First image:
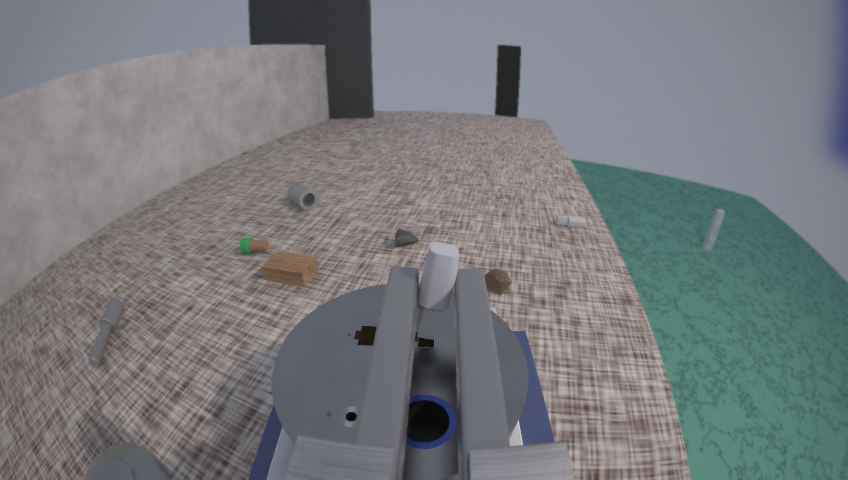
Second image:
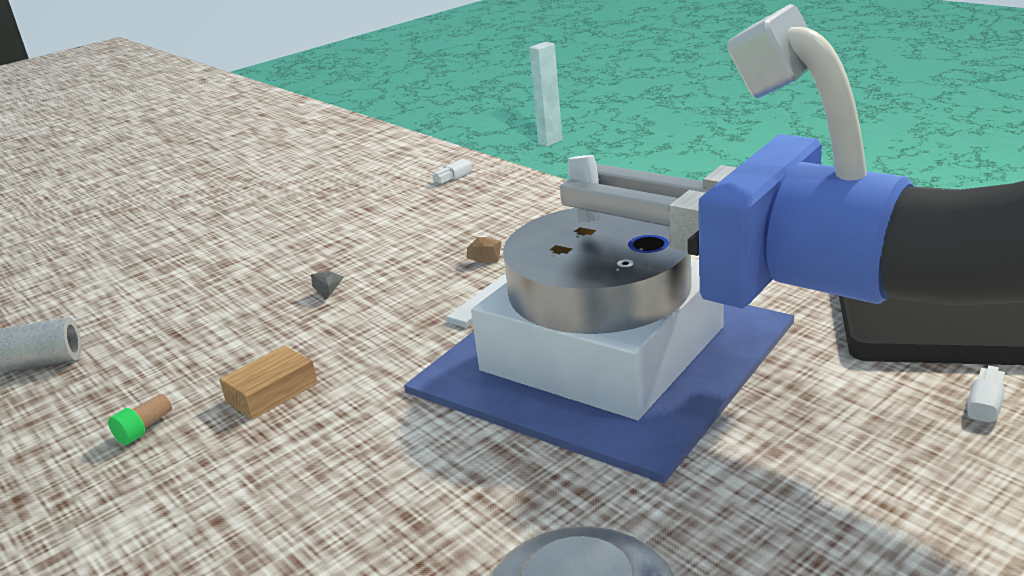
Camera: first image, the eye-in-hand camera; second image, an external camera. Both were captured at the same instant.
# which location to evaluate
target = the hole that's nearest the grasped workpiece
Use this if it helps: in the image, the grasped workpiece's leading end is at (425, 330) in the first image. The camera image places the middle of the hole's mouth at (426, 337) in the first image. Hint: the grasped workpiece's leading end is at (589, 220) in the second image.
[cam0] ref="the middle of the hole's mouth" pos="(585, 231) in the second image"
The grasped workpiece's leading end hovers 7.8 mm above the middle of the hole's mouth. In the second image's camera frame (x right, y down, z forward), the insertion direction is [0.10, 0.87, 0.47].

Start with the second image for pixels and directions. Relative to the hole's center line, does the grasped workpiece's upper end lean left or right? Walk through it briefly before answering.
Leading end at (589, 220)
30 mm back along its center line: (582, 169)
If it were straight, that would be at (586, 172)
The difference has a component of 3.2 px left
At about 1.75 px/mm, that's 3.2 / 1.75 = 1.8 mm
Its upper end leans asin(1.8 / 30) = 3° that way, so its leading end points right
=> Left
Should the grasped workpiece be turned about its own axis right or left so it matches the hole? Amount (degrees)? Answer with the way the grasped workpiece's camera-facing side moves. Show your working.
Across its leading end, its midline runs from (581, 220) to (597, 220)
Matched to the hole, that would run from (581, 220) to (597, 219)
So it's rolled about 1° left
=> 1° right
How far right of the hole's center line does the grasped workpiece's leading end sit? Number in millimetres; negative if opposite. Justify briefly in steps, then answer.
Leading end at (589, 220), hole at (585, 231)
Gap along the axis ≈ 7.8 mm
Pushed straight in, it lands at (590, 232)
Its miss has a component of 5.0 px right
Scale that way ≈ 1.7 px/mm
Offset = 5.0 / 1.7 = 2.9 mm
=> 2.9
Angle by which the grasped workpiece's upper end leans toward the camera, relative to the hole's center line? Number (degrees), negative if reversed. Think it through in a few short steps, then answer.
If it were straight, the grasped workpiece would be seen about 65° from end-on
It's seen about 81° from end-on
Its upper end leans 81 - 65 = 16° away from the camera, so its leading end points toward the camera
=> -16
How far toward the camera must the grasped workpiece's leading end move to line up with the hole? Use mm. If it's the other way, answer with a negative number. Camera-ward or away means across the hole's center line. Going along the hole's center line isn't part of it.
-2.0
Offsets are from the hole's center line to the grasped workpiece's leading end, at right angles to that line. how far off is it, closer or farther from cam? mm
closer, 2.0 mm
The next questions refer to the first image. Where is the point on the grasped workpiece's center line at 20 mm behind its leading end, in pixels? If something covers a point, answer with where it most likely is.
(435, 289)
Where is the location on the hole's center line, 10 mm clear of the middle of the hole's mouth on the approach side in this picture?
(426, 321)
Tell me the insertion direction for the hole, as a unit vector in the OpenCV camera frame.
[0.00, 0.87, 0.50]
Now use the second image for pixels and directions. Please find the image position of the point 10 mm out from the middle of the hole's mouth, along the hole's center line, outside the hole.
(584, 215)
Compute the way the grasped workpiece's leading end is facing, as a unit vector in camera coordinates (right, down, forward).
[0.15, 0.96, 0.22]
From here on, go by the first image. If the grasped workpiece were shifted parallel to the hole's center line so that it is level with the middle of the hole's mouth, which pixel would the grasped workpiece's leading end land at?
(425, 343)
